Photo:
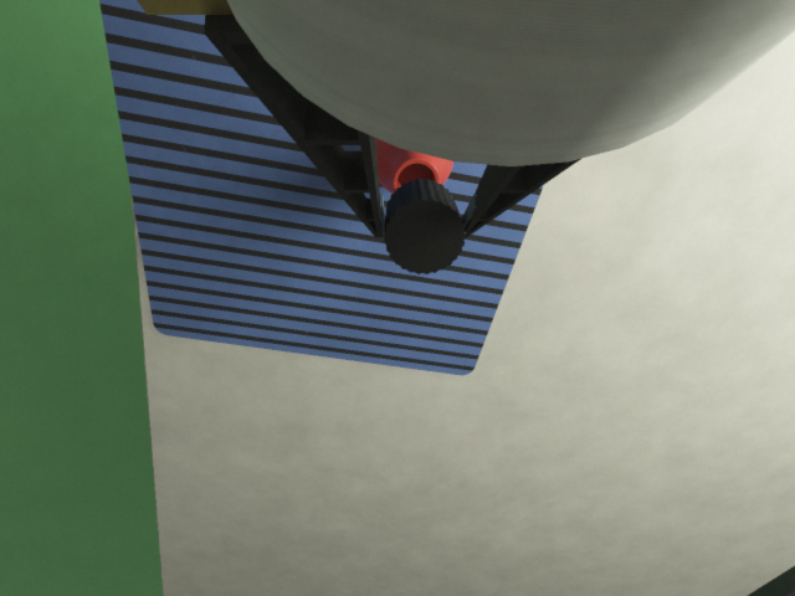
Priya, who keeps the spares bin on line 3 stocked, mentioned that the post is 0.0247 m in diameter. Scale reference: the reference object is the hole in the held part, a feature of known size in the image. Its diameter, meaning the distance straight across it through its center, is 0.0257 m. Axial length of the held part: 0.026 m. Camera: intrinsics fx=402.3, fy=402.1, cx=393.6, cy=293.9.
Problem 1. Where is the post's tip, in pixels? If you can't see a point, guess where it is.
(416, 183)

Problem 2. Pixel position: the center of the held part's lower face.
(420, 213)

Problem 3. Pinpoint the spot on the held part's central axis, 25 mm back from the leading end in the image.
(424, 237)

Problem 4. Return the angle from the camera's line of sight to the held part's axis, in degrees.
21°

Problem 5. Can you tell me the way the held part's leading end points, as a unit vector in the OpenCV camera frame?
[0.00, -0.53, 0.85]

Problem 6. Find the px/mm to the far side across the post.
1.9

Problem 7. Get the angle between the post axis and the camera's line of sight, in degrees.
17°

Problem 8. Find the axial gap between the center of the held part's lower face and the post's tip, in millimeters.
44.1 mm
